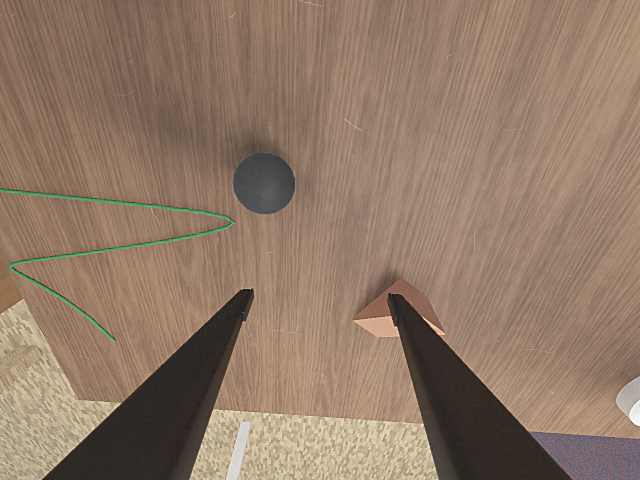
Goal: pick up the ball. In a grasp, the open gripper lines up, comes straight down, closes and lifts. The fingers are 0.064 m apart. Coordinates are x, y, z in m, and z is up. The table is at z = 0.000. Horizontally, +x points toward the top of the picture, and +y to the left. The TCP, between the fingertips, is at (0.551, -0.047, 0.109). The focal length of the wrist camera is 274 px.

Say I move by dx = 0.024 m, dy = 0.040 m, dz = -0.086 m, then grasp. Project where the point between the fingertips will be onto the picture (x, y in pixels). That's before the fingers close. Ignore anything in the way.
(267, 190)

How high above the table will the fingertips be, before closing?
0.023 m

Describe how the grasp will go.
It's held firmly, and lifts cleanly.
